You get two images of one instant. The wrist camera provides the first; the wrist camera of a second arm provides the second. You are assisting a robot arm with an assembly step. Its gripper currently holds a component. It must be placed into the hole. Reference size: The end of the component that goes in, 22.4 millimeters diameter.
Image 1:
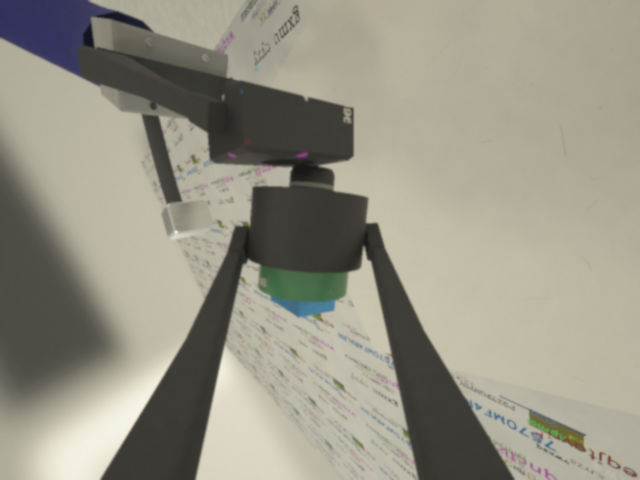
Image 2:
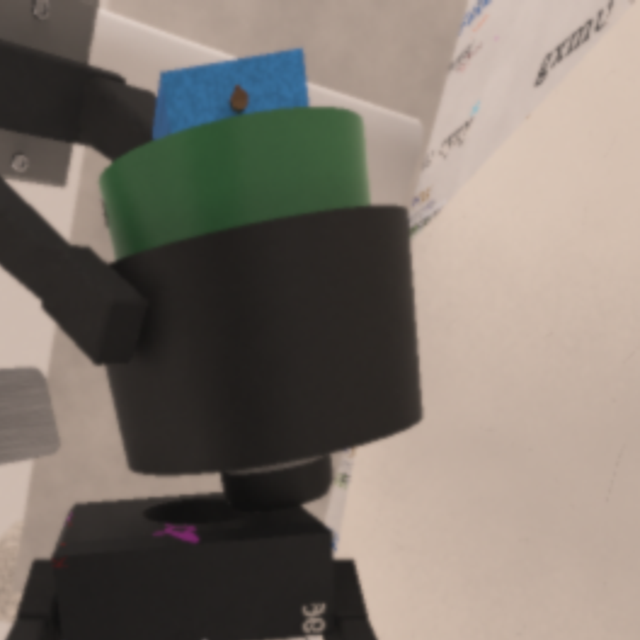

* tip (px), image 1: [313, 169]
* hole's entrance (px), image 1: [288, 162]
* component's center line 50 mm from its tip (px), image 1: [304, 267]
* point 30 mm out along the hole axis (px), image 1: [291, 228]
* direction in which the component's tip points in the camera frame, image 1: [0.09, -0.99, -0.09]
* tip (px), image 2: [279, 497]
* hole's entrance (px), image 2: [202, 509]
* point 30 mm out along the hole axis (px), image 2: [192, 356]
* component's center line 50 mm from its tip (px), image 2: [238, 225]
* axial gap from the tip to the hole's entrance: 2 mm
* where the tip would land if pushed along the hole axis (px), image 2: [280, 506]
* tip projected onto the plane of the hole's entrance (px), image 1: [313, 165]
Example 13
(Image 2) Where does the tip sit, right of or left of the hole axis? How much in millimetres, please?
right, 16 mm
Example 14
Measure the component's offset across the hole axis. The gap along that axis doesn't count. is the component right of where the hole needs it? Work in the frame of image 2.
yes
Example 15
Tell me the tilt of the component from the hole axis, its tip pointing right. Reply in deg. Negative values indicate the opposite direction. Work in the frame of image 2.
7
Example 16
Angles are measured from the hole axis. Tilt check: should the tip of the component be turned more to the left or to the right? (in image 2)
left
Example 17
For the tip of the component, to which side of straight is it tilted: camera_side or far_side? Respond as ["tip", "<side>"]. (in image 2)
["tip", "far_side"]
